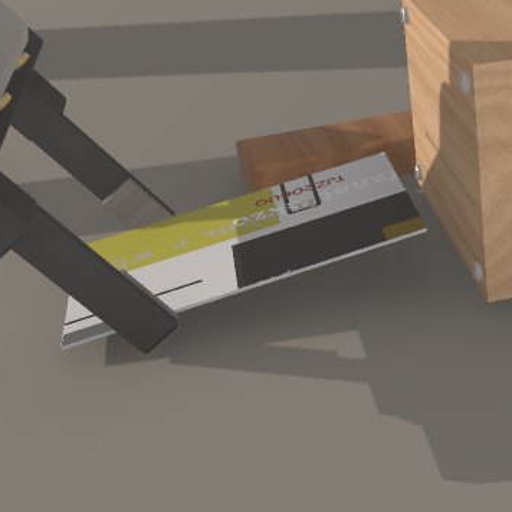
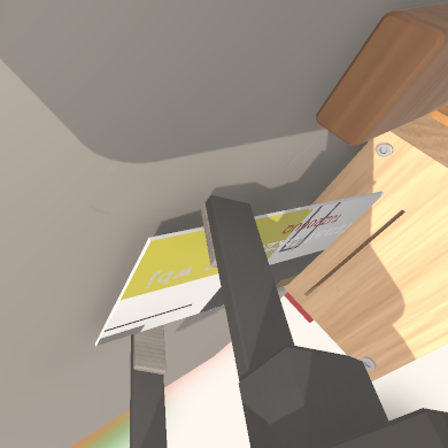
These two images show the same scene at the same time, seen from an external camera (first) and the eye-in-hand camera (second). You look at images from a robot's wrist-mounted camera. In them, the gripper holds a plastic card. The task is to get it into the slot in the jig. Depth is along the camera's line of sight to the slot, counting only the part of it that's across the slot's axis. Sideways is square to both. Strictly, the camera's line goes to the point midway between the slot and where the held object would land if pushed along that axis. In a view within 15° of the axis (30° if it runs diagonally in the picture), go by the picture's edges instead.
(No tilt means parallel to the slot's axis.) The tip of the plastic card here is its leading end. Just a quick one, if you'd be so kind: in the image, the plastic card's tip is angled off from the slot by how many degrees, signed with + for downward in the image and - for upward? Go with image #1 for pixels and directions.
-9°
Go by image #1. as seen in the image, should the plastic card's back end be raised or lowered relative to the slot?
it should be raised.
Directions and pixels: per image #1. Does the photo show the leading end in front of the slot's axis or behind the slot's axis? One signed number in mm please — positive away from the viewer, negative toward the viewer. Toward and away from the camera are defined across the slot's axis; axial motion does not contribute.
8.2
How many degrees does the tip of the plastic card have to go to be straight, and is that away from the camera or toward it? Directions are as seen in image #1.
3°, away from the camera
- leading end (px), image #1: (404, 188)
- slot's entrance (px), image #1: (448, 166)
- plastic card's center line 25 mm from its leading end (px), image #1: (311, 217)
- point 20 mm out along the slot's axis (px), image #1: (370, 178)
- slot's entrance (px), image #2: (348, 258)
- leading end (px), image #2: (329, 243)
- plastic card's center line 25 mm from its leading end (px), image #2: (280, 257)
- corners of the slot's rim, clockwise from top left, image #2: (305, 292), (399, 211), (402, 214), (308, 295)
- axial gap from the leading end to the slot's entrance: 10.7 mm
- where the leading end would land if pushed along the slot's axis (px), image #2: (344, 235)
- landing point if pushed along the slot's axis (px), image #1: (444, 181)
